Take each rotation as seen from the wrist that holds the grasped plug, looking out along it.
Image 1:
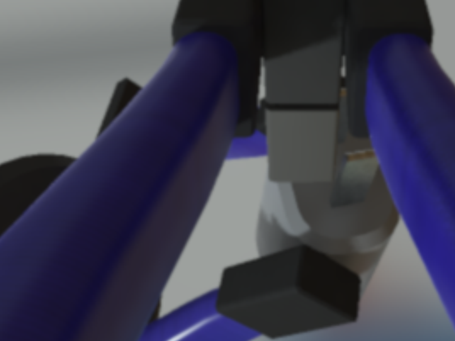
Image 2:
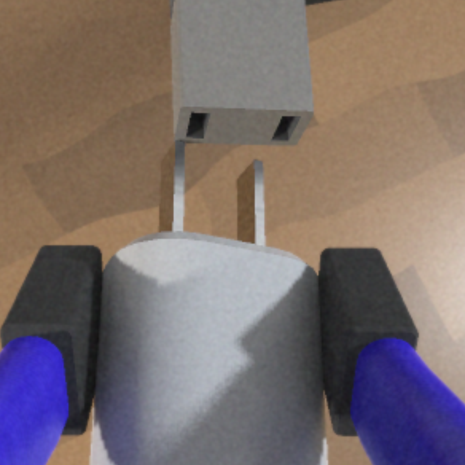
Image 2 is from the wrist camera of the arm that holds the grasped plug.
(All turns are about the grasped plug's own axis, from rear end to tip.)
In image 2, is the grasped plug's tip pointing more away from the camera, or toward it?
Away
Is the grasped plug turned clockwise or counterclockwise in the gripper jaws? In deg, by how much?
Clockwise, 23 degrees
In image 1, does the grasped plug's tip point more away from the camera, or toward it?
Toward
